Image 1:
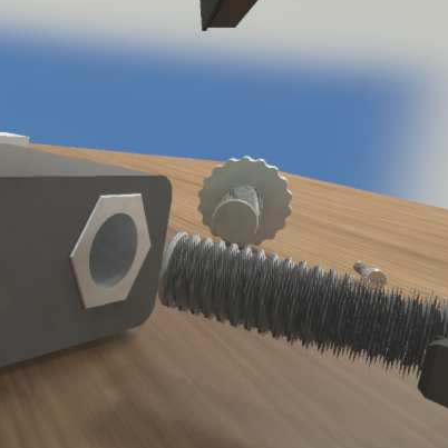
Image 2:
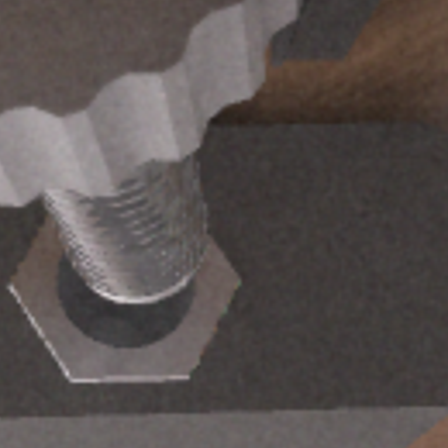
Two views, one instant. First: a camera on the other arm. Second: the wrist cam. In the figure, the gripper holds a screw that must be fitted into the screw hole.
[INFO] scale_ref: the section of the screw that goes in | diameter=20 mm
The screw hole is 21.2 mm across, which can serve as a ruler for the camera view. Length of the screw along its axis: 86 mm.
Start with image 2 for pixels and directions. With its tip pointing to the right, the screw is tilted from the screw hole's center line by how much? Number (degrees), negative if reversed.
13

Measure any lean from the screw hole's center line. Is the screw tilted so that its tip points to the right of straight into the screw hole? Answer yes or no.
yes

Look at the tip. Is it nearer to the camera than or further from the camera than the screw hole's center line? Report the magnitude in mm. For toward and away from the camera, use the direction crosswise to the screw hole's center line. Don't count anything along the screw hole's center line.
nearer, 0.3 mm

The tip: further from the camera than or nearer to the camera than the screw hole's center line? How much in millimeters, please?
nearer, 0.3 mm

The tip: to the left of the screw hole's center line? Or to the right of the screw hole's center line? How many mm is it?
right, 0.3 mm

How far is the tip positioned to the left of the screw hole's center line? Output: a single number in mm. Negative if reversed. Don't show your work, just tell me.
-0.3
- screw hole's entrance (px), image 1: [114, 250]
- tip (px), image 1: [171, 268]
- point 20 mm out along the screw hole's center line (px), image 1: [177, 271]
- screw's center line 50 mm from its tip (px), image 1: [394, 328]
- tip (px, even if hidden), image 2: [139, 239]
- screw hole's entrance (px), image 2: [125, 281]
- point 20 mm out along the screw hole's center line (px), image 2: [139, 233]
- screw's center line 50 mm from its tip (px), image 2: [81, 68]
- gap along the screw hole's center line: 18.5 mm
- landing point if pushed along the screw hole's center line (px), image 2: [127, 283]
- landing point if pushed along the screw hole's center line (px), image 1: [114, 249]
